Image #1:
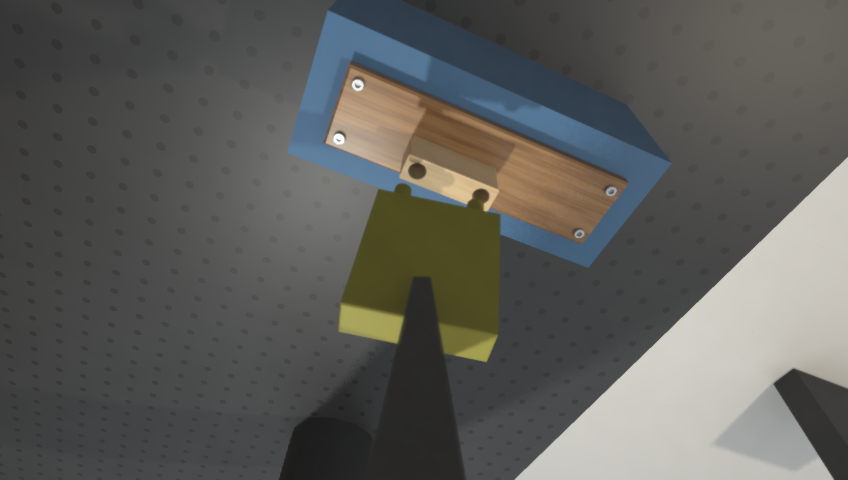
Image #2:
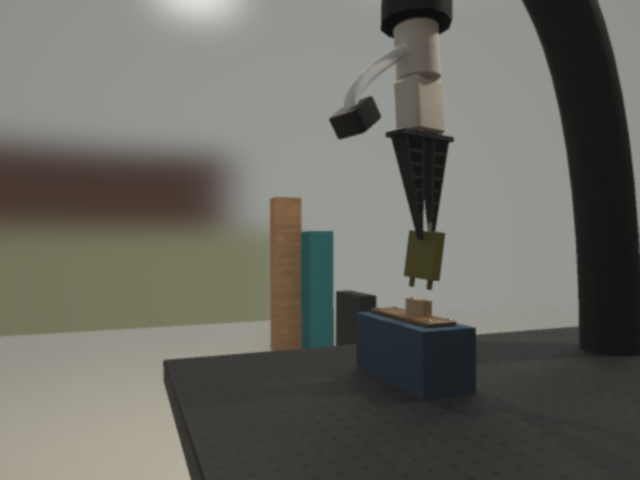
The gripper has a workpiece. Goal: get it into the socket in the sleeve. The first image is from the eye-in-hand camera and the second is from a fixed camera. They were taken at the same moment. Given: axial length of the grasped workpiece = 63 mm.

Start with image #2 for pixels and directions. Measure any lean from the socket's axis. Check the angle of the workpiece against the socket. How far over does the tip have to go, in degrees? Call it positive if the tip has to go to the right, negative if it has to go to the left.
+7°

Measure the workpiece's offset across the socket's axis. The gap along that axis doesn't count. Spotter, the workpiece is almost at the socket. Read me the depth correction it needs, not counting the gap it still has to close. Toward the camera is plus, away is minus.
-3.4 mm

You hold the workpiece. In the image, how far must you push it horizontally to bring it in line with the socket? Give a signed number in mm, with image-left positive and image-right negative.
+2.0 mm

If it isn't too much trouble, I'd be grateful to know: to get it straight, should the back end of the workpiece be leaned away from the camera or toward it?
Toward

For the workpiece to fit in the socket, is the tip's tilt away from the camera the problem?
No
